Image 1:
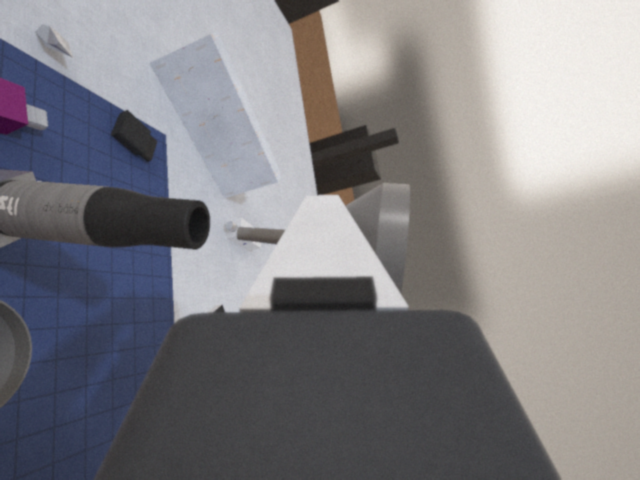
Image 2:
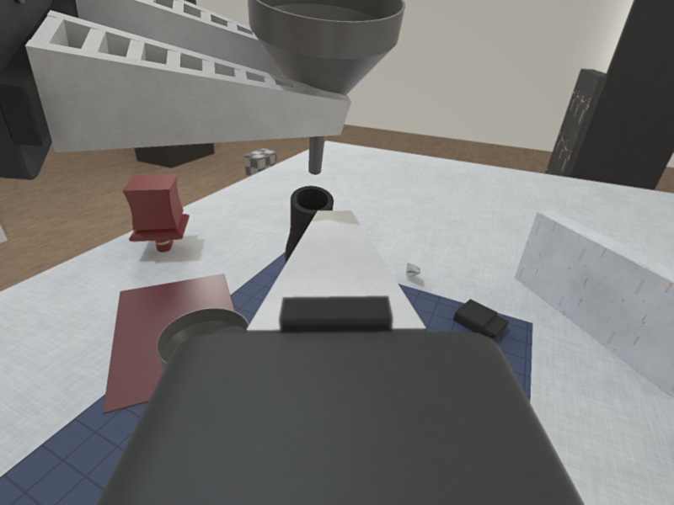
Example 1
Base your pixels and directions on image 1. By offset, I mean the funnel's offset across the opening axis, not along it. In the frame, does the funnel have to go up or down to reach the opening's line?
It has to go up in the frame.
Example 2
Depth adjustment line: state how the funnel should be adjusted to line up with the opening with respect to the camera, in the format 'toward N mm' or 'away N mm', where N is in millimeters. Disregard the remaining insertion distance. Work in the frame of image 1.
toward 0.9 mm
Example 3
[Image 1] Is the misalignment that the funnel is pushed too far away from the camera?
Yes
